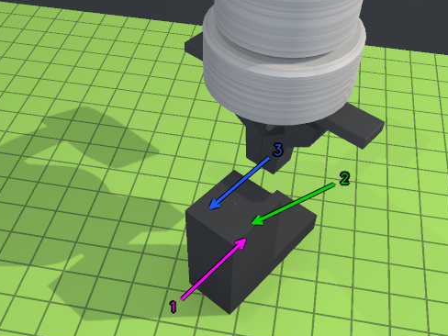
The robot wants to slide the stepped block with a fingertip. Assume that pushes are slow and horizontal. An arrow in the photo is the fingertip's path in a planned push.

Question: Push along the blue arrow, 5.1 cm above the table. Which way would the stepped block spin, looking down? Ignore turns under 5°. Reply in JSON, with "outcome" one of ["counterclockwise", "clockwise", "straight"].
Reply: {"outcome": "counterclockwise"}
